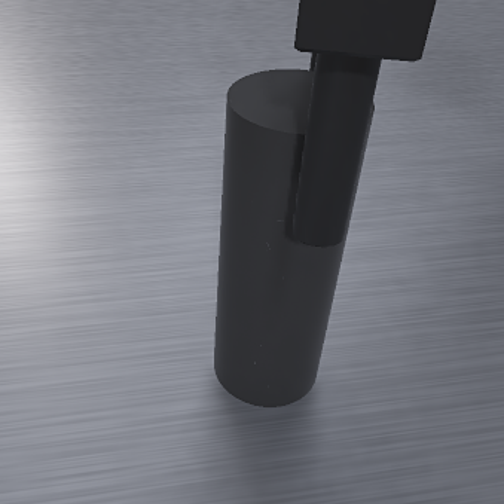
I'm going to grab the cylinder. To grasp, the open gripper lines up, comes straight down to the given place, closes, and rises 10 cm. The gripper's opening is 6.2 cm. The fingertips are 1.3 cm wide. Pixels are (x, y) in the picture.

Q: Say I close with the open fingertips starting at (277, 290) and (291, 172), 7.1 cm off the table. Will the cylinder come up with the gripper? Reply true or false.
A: true
